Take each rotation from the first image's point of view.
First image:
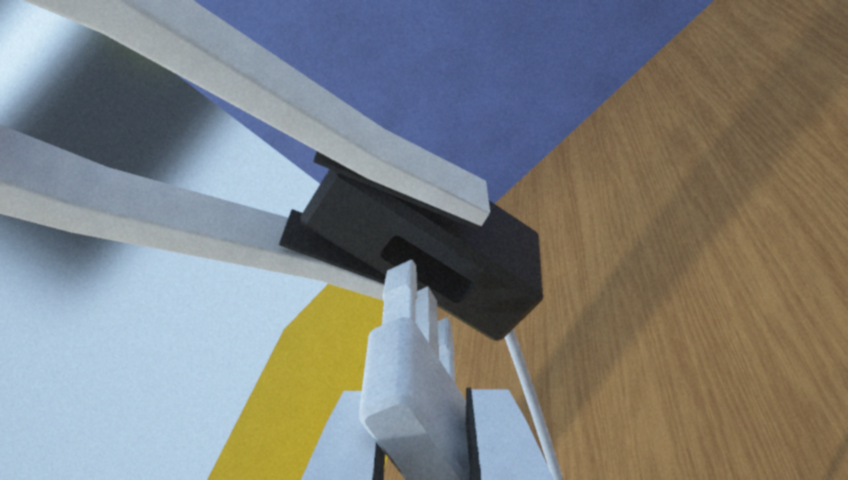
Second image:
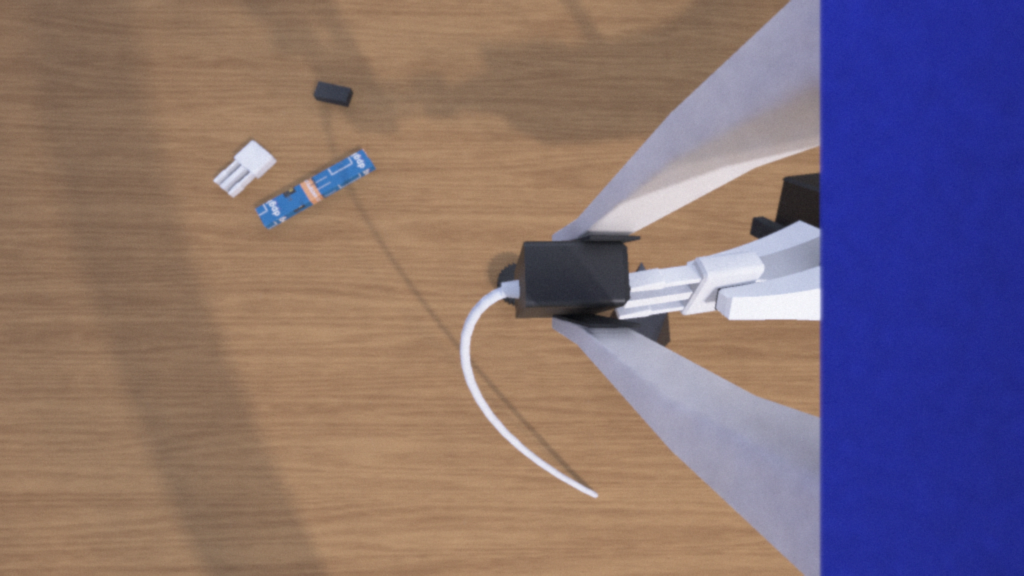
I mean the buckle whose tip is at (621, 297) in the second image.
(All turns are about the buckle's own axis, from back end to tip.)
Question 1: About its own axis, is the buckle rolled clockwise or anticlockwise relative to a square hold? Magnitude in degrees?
27.2° anticlockwise
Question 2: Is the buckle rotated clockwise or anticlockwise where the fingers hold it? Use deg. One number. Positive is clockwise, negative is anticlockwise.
-27.2
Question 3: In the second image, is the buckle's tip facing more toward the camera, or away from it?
toward
